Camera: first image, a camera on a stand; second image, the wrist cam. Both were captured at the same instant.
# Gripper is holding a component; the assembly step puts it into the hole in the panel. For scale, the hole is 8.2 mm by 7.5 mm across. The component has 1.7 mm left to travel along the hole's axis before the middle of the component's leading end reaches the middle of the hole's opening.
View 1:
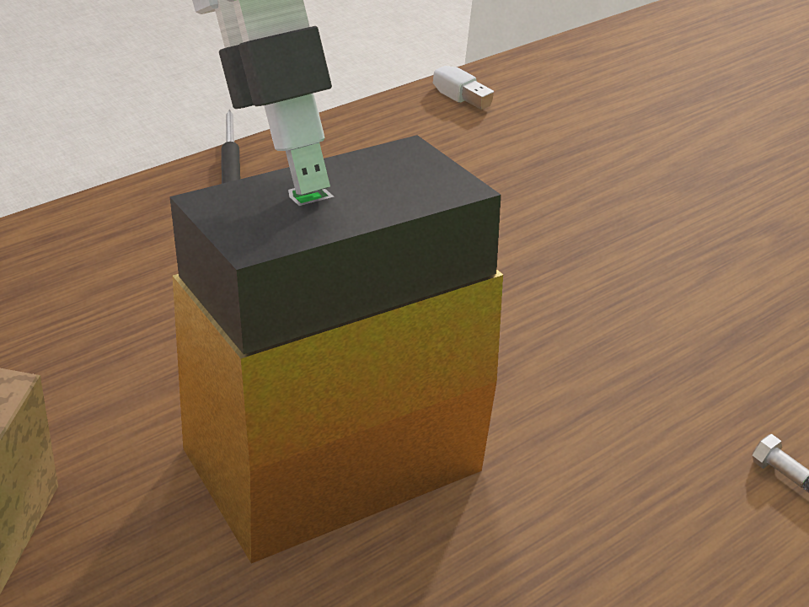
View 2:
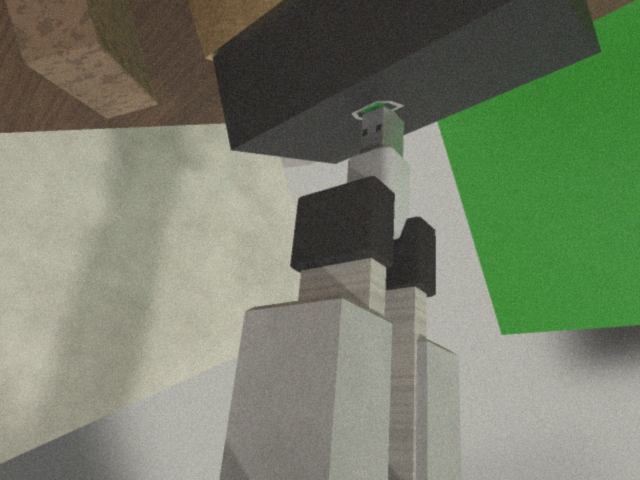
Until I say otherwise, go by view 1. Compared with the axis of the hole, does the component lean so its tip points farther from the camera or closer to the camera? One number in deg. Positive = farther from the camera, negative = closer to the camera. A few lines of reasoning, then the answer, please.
If it were straight, the component would be seen about 62° from end-on
It's seen about 84° from end-on
Its back end leans 84 - 62 = 22° farther from the camera, so its tip points closer to the camera
=> -22
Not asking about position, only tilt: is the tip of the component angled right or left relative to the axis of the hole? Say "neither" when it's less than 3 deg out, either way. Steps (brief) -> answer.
Tip at (311, 190)
20 mm back along its center line: (292, 115)
If it were straight, that would be at (308, 119)
The difference has a component of 16.0 px left
At about 3.96 px/mm, that's 16.0 / 3.96 = 4.0 mm
Its back end leans asin(4.0 / 20) = 12° that way, so its tip points right
=> Right
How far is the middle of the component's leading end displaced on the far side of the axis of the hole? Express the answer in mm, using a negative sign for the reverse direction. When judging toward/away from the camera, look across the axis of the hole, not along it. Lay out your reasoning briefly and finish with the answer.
View 1: tip at (311, 190), hole at (308, 194)
View 2: tip at (381, 118), hole at (375, 110)
Let g be the gap along the axis, d the offset away from view 1's camera, and s the offset to the right in view 1
s ≈ 0.8 mm
In view 1 it looks 0.8 mm out along the axis: 0.89 g + 0.46 d = 0.8
In view 2 it looks 2.1 mm out along the axis: 0.94 g - 0.33 d - 0.02 s = 2.1
Solving: g = 1.7 mm, d = -1.6 mm
=> -1.6
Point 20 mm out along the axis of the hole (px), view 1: (305, 123)
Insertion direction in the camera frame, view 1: [-0.01, 0.84, 0.55]
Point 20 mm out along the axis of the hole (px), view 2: (394, 194)
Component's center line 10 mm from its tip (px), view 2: (379, 154)
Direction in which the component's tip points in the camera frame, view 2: [0.08, -0.91, 0.40]
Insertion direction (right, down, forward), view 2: [-0.21, -0.97, 0.11]
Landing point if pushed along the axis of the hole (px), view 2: (379, 111)
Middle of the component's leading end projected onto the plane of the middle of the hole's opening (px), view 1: (311, 196)
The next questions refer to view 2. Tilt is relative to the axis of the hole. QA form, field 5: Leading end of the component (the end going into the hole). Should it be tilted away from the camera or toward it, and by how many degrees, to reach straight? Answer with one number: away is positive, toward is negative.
-20°
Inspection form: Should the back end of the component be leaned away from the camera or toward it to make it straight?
The back end should be leaned 20° away from the camera.
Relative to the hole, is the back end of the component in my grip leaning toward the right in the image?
No
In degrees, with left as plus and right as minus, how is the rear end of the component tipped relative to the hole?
+13°
